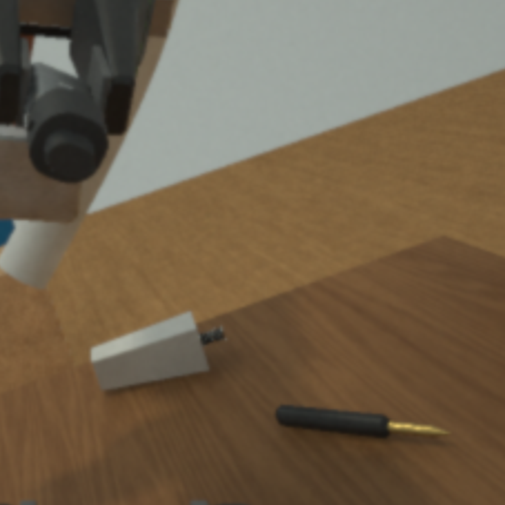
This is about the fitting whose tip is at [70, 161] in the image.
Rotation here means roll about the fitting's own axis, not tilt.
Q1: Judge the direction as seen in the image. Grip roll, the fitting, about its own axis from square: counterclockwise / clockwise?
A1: Clockwise
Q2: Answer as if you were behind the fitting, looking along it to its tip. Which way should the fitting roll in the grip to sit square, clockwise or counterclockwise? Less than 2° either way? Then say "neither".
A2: Clockwise
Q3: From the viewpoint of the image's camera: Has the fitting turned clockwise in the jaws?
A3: Yes
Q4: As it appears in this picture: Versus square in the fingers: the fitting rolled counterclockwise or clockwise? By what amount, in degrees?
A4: 17° clockwise
